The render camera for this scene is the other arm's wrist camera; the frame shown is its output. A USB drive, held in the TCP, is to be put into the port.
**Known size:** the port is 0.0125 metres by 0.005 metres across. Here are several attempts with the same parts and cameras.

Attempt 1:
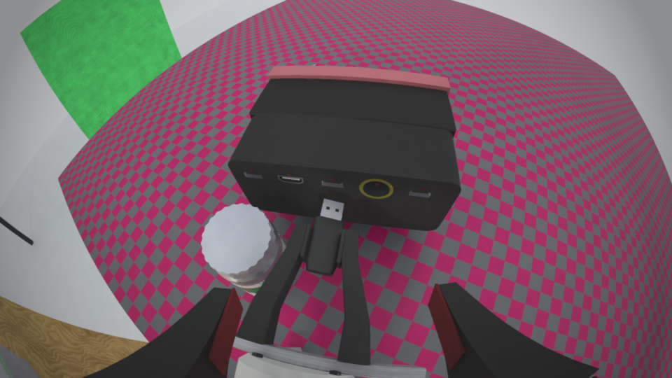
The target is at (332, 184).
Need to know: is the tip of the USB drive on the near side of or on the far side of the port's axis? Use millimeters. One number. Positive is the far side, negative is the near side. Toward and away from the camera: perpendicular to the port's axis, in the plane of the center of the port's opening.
5
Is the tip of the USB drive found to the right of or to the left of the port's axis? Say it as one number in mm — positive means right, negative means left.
3
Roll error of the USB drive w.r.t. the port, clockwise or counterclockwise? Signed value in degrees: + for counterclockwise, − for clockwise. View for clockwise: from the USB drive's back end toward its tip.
-14
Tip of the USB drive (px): (333, 202)

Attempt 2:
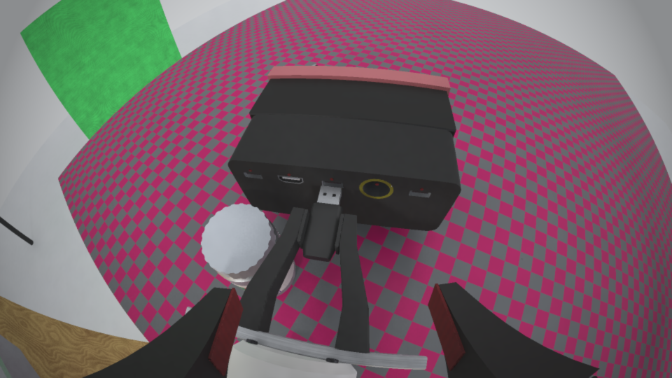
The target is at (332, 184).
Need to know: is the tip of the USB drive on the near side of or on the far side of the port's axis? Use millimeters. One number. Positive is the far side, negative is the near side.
0
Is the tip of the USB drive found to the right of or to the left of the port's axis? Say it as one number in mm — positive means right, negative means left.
0
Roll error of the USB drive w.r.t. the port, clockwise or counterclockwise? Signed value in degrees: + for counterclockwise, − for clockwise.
0
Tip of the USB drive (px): (331, 188)

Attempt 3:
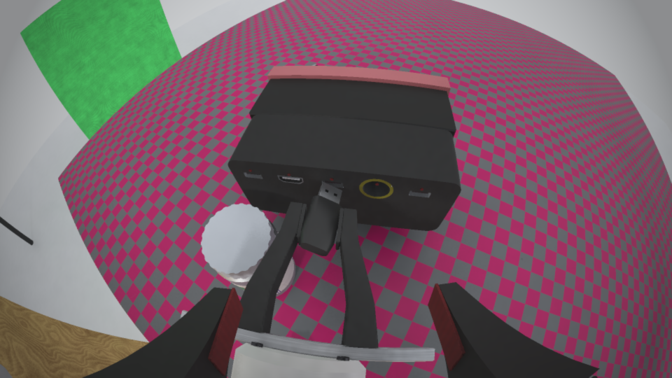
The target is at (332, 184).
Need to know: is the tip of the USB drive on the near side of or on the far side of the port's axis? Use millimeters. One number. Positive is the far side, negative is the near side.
0
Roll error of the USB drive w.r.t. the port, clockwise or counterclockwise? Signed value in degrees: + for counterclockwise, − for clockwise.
-25
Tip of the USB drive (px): (331, 188)

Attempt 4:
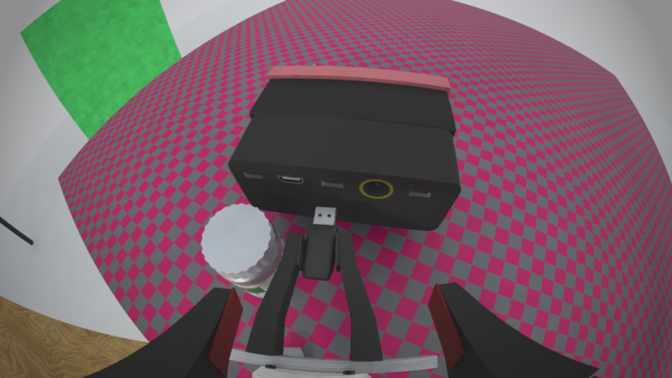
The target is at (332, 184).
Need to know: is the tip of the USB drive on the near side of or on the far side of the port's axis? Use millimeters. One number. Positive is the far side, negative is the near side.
10
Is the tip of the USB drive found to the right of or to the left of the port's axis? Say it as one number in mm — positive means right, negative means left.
0
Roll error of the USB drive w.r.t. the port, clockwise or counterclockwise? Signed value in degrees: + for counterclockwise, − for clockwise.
2
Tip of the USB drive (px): (326, 208)

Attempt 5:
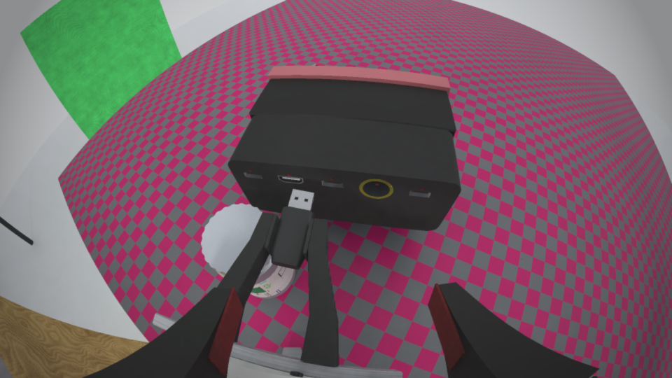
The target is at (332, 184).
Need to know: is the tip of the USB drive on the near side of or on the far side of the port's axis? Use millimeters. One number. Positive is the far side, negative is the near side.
-2
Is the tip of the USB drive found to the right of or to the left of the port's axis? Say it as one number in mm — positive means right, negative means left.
-15
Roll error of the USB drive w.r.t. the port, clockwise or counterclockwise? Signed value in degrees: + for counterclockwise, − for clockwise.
-9
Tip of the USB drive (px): (303, 192)

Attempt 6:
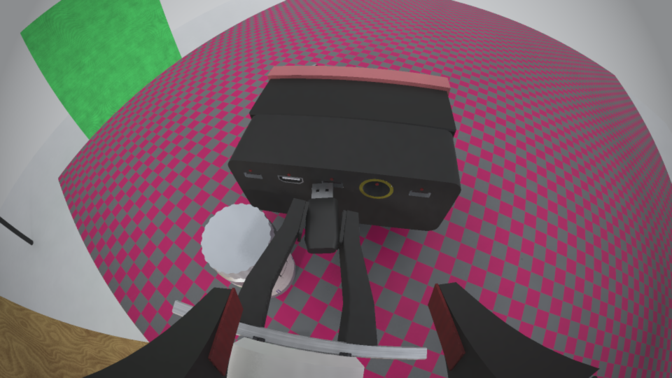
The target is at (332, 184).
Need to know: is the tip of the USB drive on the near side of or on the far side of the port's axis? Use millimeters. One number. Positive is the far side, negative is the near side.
1
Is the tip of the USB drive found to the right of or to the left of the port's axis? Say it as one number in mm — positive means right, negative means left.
-5
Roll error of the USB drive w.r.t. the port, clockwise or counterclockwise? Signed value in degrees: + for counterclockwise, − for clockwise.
2
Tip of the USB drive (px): (322, 185)

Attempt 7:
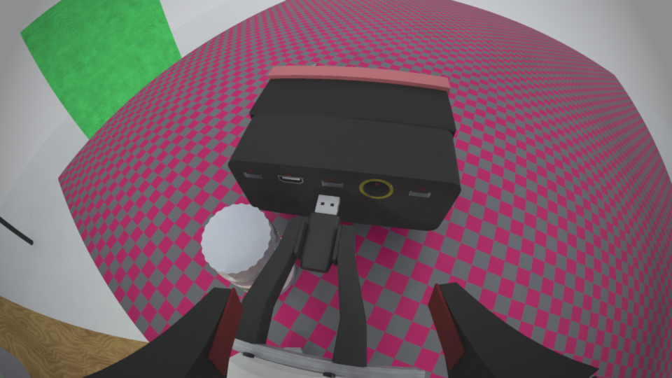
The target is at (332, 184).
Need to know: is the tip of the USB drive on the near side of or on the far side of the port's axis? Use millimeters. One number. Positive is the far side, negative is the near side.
0
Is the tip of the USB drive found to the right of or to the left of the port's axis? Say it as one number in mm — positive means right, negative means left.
0
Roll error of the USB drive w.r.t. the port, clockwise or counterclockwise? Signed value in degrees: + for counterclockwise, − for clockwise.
0
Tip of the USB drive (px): (329, 197)
